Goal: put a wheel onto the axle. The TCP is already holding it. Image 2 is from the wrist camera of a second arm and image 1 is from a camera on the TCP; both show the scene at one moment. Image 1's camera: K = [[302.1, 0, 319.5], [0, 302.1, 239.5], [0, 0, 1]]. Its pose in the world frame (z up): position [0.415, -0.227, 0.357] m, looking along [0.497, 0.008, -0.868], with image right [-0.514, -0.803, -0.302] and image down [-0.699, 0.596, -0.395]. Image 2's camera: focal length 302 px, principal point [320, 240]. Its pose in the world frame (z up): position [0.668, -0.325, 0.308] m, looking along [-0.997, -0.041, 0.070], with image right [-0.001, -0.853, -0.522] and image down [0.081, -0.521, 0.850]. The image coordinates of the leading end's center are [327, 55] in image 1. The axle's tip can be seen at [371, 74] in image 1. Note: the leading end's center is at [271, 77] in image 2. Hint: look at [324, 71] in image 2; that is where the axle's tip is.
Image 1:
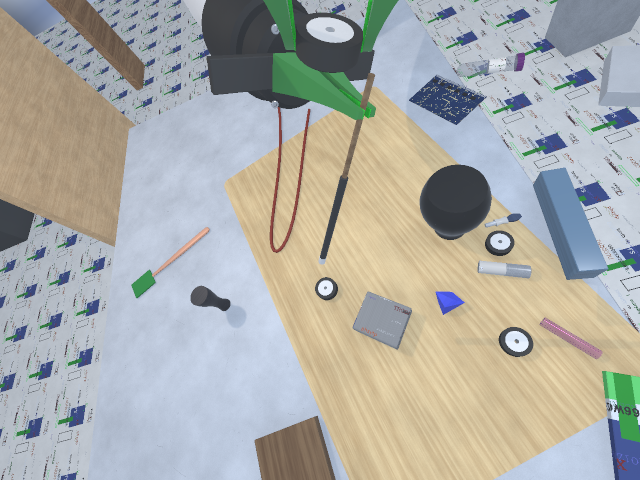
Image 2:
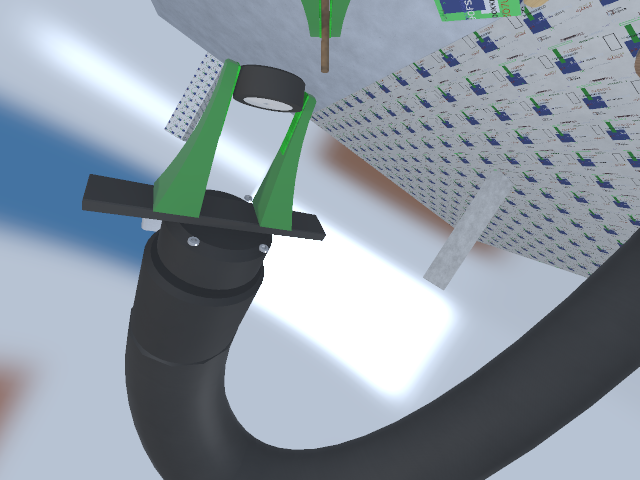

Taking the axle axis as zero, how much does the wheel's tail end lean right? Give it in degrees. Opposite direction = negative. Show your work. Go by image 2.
Leading end at [271, 77]
10 mm back along its center line: [268, 103]
If it were straight, that would be at [271, 102]
The difference has a component of 2.9 px left
At about 2.44 px/mm, that's 2.9 / 2.44 = 1.2 mm
Its tail end leans asin(1.2 / 10) = 7° that way, so its leading end points right
So: -7

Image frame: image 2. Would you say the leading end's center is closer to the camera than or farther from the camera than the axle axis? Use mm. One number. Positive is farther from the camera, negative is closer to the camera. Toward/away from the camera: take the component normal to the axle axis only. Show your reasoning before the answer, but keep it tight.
Image 2: leading end at [271, 77], axle at [324, 71]
Image 1: leading end at [327, 55], axle at [371, 74]
Let g be the gap along the axis, d the offset away from image 2's camera, and s the offset to the right in image 2
s ≈ -22.6 mm
In image 2 it looks 2.2 mm out along the axis: 0.91 g + 0.41 d + 0.03 s = 2.2
In image 1 it looks 3.1 mm out along the axis: 0.95 g - 0.25 d + 0.2 s = 3.1
Solving: g = 6.2 mm, d = -6.8 mm
So: -6.8

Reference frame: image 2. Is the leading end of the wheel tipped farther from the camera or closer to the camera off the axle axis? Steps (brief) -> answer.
If it were straight, the wheel would be seen about 67° from end-on
It's seen about 76° from end-on
Its tail end leans 76 - 67 = 9° farther from the camera, so its leading end points closer to the camera
So: Closer

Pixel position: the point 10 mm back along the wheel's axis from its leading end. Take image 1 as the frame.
[330, 30]

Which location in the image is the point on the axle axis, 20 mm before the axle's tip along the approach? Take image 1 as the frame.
[384, 25]

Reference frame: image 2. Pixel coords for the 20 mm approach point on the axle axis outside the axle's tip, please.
[324, 118]

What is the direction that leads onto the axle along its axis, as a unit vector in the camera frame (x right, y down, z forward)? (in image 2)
[0.01, -1.00, -0.08]

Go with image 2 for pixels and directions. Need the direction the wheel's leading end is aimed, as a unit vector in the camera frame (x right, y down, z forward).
[0.14, -0.97, -0.22]

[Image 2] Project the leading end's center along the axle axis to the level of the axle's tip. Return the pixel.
[270, 60]

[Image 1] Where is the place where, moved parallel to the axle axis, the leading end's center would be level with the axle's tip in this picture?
[324, 69]

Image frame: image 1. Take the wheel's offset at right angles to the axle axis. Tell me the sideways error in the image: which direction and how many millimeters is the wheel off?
Left, 22.4 mm
